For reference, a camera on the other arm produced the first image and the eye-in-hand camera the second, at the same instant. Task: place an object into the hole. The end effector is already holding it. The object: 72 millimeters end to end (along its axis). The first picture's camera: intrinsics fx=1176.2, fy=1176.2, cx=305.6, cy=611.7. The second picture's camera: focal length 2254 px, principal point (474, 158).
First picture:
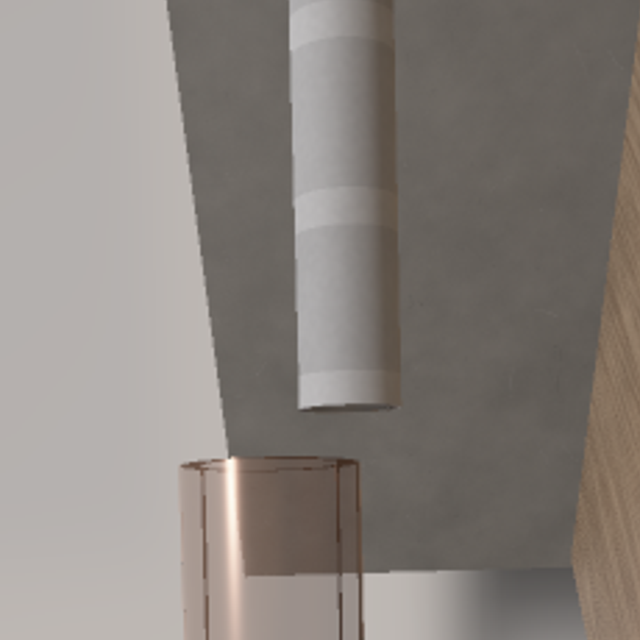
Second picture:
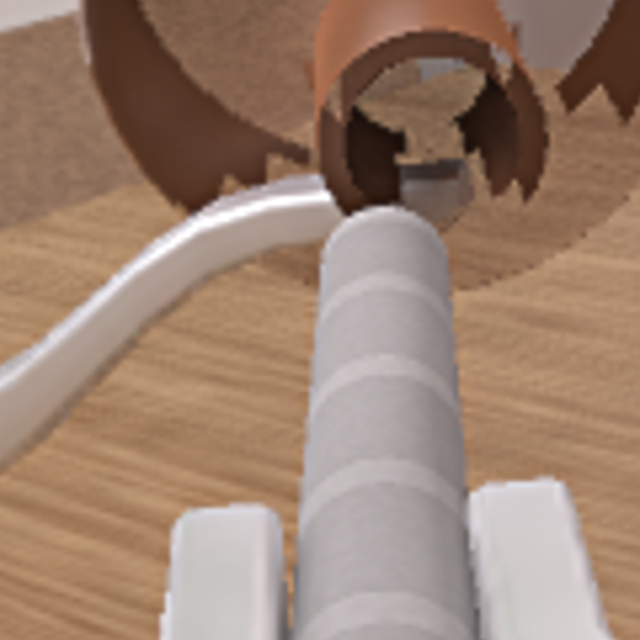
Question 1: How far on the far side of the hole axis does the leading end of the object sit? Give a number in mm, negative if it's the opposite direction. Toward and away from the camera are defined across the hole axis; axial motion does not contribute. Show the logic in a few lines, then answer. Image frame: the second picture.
The second picture: tip at (385, 267), hole at (432, 142)
The first picture: tip at (350, 408), hole at (269, 464)
Let g be the gap along the axis, d the offset away from the second picture's camera, and s the offset to the right in the second picture
s ≈ -5.2 mm
In the second picture it looks 8.5 mm out along the axis: 0.26 g + 0.96 d + 0.05 s = 8.5
In the first picture it looks 5.1 mm out along the axis: 1.0 g - 0.08 s = 5.1
Solving: g = 4.7 mm, d = 7.9 mm
So: 7.9
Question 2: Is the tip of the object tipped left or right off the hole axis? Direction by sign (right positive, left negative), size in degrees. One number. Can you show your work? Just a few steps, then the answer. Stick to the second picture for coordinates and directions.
Tip at (385, 267)
50 mm back along its center line: (384, 549)
If it were straight, that would be at (419, 546)
The difference has a component of 34.1 px left
At about 18.17 px/mm, that's 34.1 / 18.17 = 1.9 mm
Its tail end leans asin(1.9 / 50) = 2° that way, so its tip points right
So: 2
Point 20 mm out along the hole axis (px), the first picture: (264, 261)
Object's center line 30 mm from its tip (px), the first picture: (342, 83)
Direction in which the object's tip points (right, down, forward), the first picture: [0.03, 1.00, 0.09]
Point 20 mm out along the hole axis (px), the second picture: (449, 216)
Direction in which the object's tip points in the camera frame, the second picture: [-0.04, -0.27, 0.96]
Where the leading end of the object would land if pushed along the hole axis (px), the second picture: (382, 248)
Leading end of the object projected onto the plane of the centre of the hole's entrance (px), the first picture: (351, 458)
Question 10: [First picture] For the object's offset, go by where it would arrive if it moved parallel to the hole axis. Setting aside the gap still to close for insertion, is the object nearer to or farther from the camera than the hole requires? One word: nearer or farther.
nearer
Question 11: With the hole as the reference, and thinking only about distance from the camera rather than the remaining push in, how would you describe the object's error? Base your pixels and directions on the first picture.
Closer to the camera than the target
